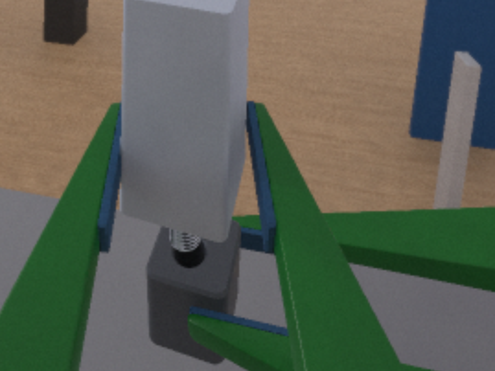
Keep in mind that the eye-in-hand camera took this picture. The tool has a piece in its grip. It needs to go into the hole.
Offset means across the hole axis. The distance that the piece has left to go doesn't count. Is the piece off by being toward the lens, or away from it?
Toward the lens, 10.7 mm.
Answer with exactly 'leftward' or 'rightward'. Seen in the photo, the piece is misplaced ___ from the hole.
leftward
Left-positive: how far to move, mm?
-1.5 mm
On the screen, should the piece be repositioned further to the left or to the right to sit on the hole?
It should be repositioned further to the right.
